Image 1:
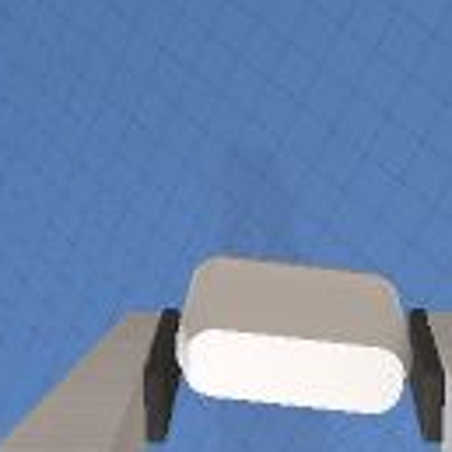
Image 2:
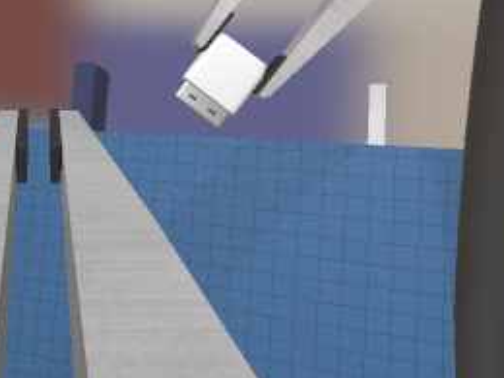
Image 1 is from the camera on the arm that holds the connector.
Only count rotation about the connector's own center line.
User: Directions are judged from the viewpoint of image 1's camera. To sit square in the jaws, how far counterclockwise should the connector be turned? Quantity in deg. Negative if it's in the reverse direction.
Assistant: 7
